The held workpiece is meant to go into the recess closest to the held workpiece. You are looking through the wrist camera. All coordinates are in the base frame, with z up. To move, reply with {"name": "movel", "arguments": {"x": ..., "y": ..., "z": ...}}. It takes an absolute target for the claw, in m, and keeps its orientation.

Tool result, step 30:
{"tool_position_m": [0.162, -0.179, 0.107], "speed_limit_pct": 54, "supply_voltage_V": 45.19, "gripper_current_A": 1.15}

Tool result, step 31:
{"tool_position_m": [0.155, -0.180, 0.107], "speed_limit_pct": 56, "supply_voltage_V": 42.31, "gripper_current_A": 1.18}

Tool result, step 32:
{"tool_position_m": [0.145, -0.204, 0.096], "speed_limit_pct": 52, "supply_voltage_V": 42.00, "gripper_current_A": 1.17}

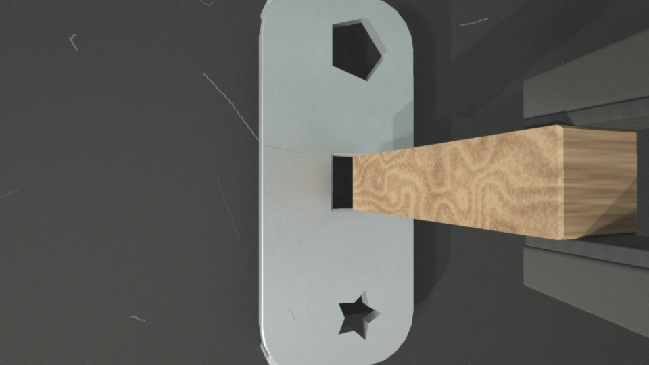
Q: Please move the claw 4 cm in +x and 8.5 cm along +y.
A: {"name": "movel", "arguments": {"x": 0.185, "y": -0.119, "z": 0.096}}
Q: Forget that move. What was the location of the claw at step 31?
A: [0.155, -0.180, 0.107]
